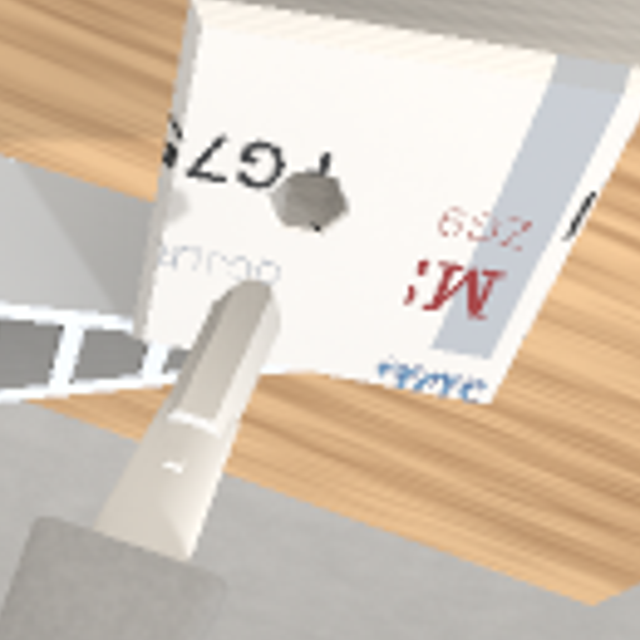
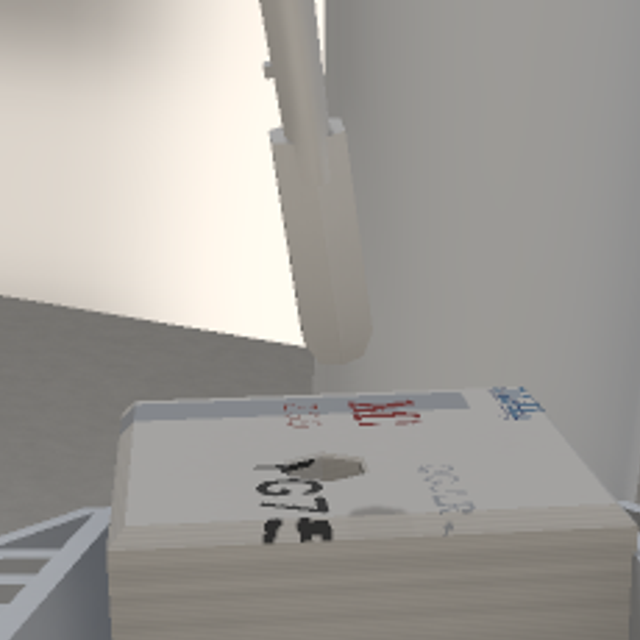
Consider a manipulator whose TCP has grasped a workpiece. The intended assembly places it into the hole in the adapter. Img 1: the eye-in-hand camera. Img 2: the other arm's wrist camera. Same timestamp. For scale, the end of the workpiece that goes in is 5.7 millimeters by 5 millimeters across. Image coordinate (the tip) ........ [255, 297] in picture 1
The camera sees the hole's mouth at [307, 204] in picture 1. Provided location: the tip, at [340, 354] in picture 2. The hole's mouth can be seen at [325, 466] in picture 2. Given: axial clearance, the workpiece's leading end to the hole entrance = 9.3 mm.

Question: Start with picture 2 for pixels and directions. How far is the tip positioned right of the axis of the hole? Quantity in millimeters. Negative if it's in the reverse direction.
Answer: 1.2
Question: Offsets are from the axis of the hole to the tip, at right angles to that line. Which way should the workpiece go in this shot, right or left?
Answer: It should go left.
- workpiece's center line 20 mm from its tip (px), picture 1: [174, 470]
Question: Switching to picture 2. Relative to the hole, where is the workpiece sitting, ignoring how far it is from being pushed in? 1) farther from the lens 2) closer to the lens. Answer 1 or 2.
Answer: 2
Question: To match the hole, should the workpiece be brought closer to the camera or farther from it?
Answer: Farther
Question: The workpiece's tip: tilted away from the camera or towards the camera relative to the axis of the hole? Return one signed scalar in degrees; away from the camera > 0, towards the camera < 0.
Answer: 10.5
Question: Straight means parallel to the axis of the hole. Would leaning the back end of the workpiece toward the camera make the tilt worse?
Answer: Yes
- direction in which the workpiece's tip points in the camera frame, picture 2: [0.14, 0.86, 0.48]
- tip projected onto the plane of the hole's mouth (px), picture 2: [341, 476]
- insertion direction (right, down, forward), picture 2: [0.01, 0.95, 0.32]
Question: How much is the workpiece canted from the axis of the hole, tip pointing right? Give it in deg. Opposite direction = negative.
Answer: 7.2
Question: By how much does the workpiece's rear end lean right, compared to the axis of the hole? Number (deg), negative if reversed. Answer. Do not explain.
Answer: -7.2
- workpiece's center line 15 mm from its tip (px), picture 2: [310, 155]
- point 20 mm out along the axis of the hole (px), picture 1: [267, 404]
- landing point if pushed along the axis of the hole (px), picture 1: [273, 207]
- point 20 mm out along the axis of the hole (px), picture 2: [321, 202]
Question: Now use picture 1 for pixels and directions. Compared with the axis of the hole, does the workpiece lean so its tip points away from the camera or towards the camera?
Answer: away
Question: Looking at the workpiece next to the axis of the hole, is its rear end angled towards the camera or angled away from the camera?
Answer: towards
